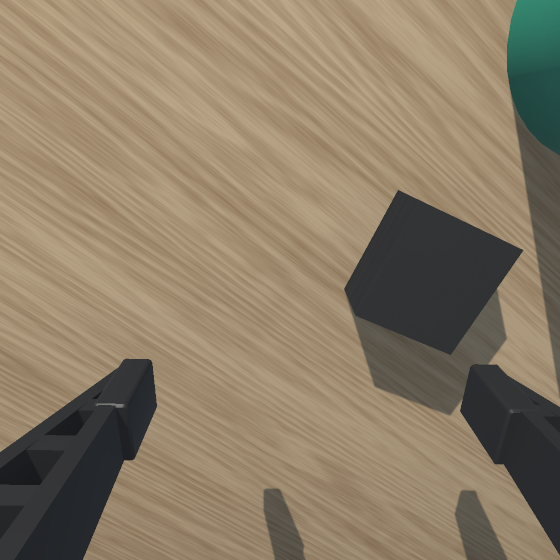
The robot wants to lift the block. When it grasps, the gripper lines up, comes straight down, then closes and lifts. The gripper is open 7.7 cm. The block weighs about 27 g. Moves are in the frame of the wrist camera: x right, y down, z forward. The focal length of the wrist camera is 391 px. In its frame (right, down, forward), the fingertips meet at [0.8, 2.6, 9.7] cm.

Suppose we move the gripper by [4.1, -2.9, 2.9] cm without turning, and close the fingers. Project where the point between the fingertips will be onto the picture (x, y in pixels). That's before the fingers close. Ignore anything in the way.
[429, 270]

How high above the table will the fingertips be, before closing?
1.3 cm

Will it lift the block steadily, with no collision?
Yes.
